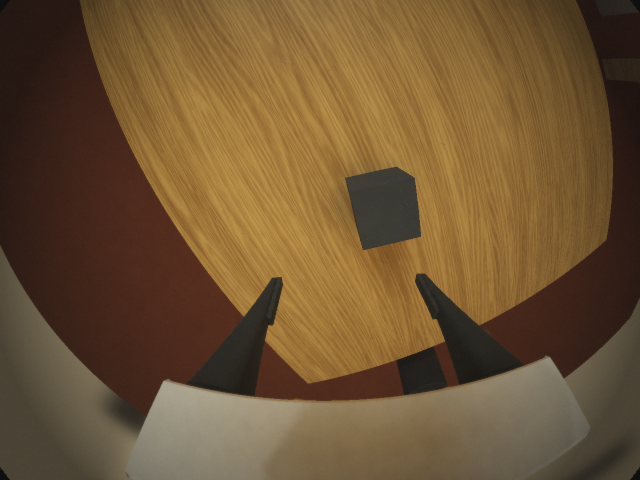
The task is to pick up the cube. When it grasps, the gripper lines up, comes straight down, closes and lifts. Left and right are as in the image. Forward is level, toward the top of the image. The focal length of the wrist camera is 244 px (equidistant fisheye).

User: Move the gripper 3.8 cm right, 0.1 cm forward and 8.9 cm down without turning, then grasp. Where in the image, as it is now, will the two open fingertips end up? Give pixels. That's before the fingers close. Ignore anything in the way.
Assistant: (347, 215) and (423, 214)

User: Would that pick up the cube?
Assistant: Yes

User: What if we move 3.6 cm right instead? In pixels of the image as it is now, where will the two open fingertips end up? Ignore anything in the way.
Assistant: (357, 281) and (474, 274)

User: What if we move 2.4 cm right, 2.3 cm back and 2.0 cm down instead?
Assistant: (331, 292) and (433, 287)

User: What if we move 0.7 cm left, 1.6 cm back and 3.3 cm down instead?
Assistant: (281, 270) and (384, 268)

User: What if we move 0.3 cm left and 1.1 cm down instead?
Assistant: (279, 268) and (403, 265)
